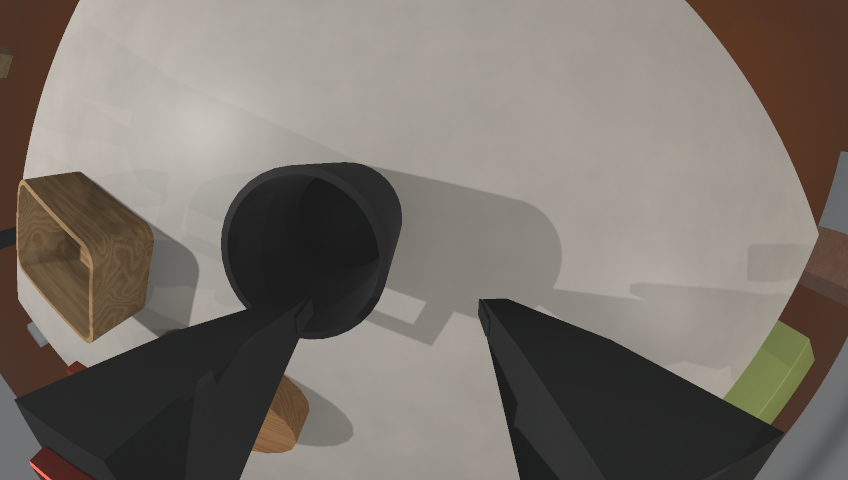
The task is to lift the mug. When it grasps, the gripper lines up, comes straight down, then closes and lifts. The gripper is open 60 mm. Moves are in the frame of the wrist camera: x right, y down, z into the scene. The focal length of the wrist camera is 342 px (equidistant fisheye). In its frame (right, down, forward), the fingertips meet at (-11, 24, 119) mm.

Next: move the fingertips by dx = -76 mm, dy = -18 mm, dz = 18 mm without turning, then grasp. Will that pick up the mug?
Yes

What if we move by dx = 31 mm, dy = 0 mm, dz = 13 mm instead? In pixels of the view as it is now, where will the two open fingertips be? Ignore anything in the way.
(398, 301) and (546, 298)

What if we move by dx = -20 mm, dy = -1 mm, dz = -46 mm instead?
(190, 326) and (420, 341)
